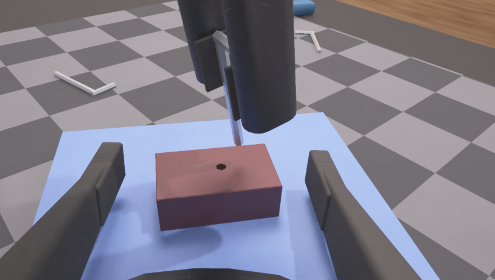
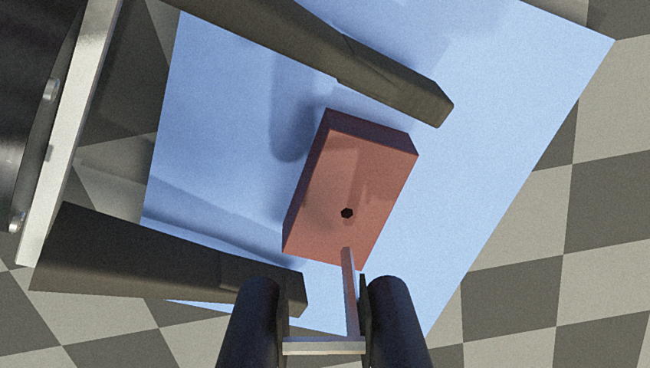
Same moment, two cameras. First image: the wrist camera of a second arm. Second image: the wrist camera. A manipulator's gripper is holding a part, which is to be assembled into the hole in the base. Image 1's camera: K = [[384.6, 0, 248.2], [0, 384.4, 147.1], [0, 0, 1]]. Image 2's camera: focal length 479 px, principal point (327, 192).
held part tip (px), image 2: (346, 251)
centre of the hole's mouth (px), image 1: (221, 166)
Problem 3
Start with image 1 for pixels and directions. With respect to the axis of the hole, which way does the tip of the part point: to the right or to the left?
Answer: right
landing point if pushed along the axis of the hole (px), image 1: (238, 162)
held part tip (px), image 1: (239, 143)
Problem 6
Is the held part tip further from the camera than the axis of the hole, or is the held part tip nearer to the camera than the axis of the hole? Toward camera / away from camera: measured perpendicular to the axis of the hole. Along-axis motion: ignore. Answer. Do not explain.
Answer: further
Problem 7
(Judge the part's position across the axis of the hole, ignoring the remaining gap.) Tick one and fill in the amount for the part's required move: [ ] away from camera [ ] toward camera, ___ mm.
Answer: Toward camera, 2.8 mm
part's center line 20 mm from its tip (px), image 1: (231, 102)
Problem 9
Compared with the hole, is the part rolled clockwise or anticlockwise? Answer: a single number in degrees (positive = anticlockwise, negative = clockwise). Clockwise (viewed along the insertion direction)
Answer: 19
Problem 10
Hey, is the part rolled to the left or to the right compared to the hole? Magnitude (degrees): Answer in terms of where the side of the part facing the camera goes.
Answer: 19 degrees right
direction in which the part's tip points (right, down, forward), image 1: [0.11, 0.71, 0.70]
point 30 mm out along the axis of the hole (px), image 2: (358, 278)
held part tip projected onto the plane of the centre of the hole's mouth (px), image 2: (343, 232)
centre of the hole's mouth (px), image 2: (346, 213)
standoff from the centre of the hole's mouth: 9.5 mm
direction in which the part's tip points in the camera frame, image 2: [-0.01, -0.33, 0.94]
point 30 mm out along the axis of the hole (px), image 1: (220, 99)
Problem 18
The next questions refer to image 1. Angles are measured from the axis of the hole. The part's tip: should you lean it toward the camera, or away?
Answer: toward
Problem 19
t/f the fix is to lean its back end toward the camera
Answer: false
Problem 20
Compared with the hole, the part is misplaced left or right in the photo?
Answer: Right
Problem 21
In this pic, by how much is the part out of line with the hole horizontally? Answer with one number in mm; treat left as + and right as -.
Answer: -6.8 mm
